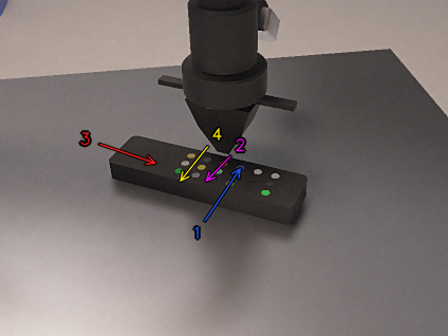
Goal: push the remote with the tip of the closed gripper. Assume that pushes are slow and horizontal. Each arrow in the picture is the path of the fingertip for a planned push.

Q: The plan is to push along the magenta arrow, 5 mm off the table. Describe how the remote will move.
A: It slides along with almost no turn.
